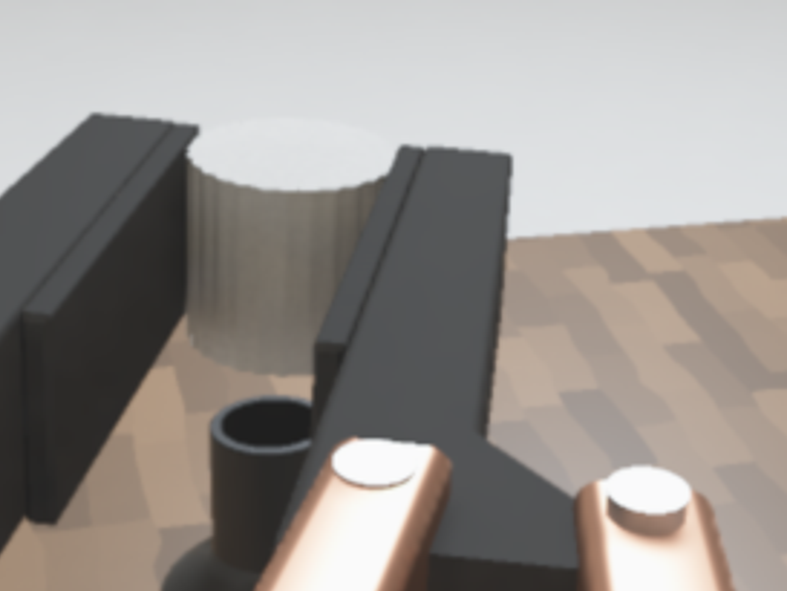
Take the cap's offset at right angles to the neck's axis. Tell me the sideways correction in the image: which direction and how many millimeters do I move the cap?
Left, 2 mm

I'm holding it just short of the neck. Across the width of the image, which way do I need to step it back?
To the left.

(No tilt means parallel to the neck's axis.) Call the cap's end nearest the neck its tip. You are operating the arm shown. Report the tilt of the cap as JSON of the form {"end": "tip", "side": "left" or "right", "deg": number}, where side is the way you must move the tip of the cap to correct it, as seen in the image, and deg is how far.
{"end": "tip", "side": "right", "deg": 2}

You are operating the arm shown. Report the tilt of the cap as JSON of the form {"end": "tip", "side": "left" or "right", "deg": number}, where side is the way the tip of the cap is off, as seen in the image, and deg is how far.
{"end": "tip", "side": "left", "deg": 2}

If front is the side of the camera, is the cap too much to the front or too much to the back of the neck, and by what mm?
Too much to the front, 4 mm.
